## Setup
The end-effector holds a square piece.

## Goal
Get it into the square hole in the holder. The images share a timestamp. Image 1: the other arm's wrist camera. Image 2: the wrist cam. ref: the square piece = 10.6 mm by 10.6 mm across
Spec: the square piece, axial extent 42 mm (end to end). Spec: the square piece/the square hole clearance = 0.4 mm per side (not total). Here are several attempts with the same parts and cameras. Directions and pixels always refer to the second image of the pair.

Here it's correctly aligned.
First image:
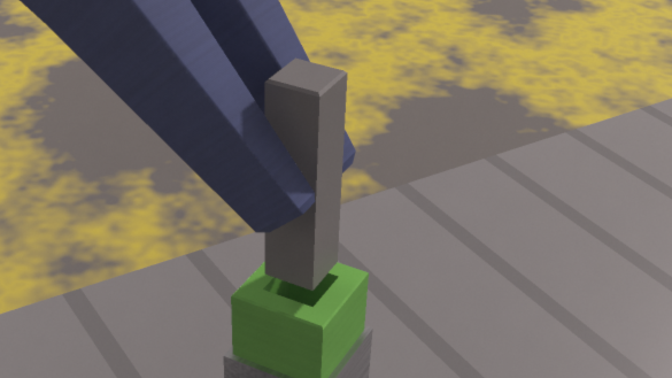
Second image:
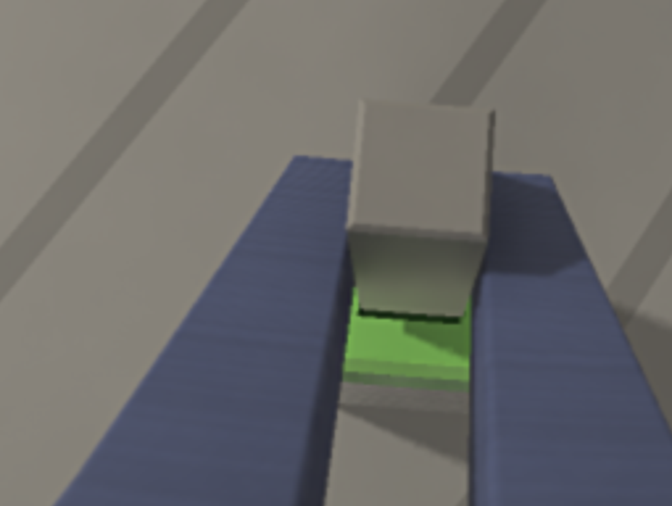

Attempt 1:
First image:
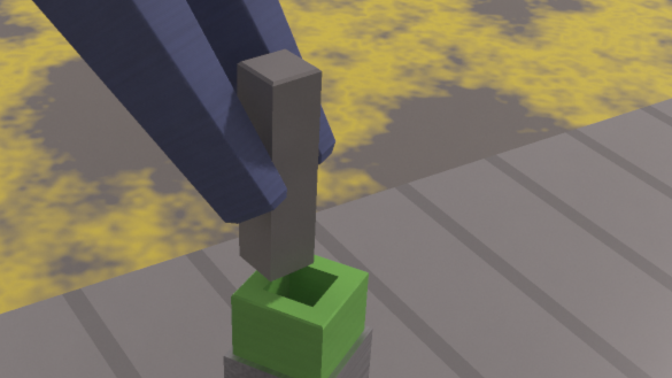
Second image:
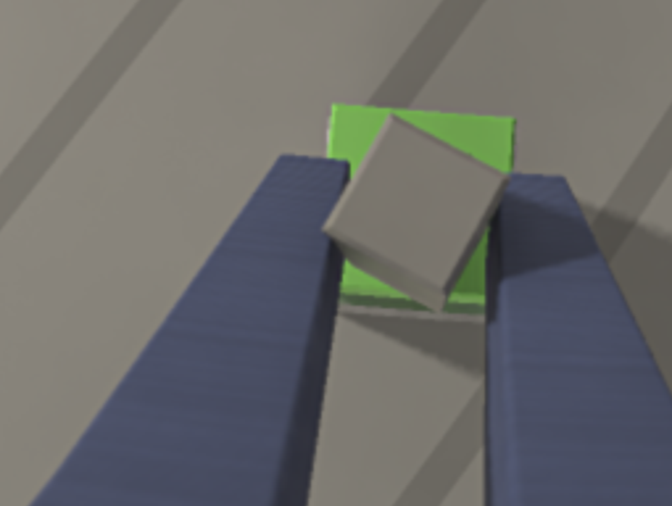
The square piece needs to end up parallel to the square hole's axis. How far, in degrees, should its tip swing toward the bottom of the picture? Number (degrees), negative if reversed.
0
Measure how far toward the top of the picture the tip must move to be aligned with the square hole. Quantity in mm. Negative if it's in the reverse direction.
5.4

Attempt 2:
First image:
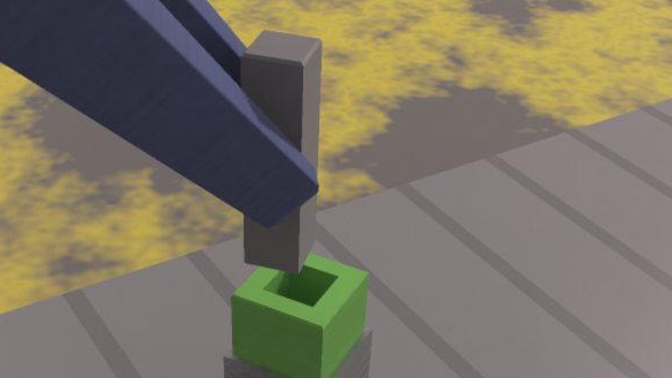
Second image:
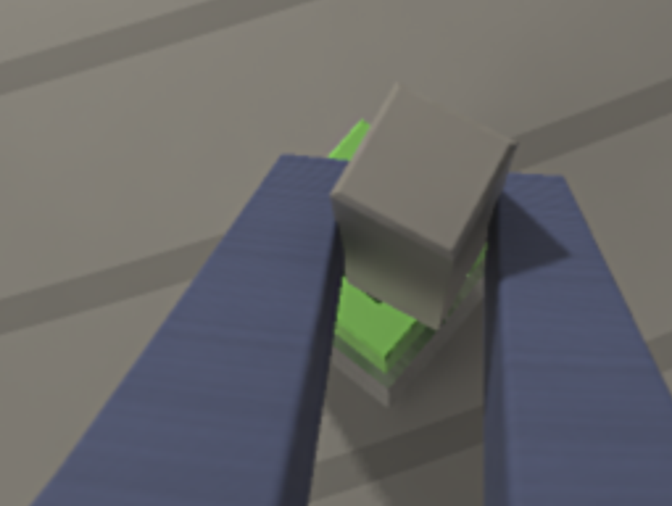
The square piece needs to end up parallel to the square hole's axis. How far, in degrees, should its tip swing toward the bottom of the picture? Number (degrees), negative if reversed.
0
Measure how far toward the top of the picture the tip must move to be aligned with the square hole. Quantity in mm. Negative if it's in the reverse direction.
5.2

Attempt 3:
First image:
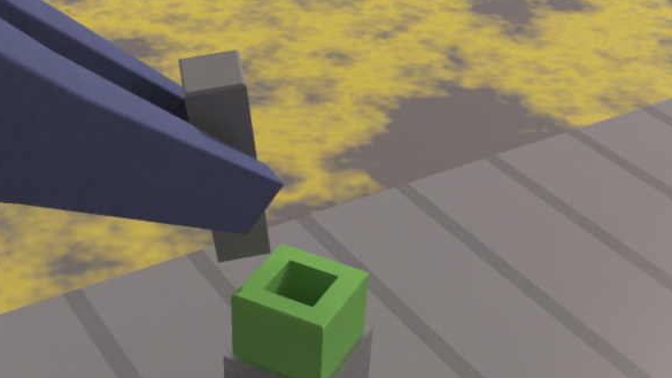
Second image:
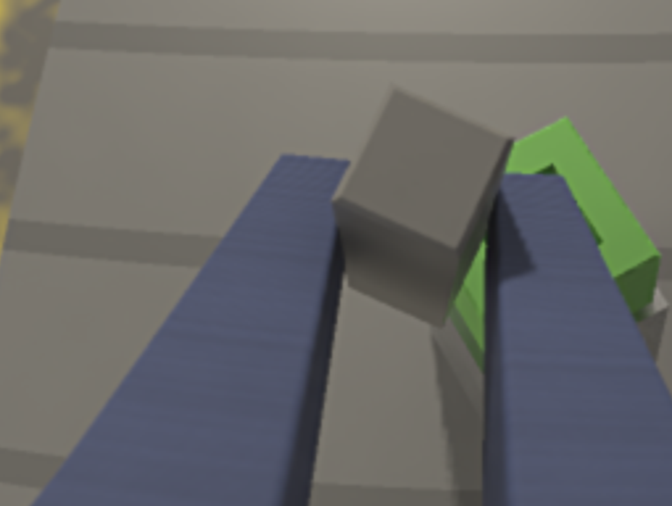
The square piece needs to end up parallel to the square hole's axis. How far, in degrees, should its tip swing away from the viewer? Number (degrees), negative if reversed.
-12
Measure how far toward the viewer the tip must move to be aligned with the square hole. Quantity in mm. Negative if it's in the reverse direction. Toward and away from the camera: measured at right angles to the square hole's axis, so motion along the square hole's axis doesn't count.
-4.8

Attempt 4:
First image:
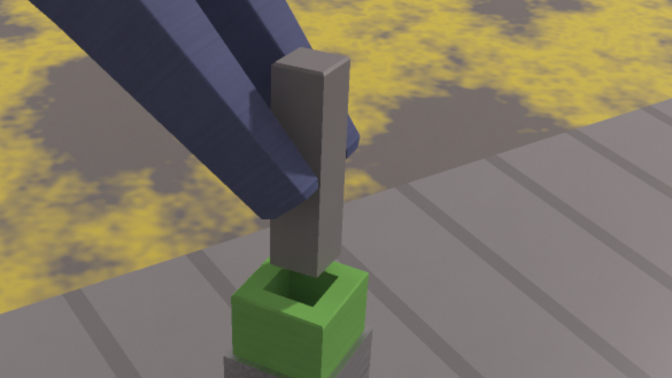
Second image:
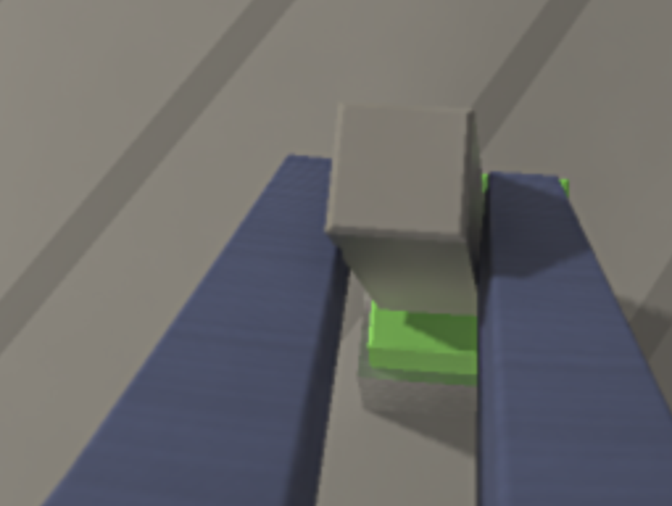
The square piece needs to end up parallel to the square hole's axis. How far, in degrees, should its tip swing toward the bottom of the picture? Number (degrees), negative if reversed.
2
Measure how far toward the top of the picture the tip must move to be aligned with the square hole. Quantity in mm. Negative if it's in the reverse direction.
0.9
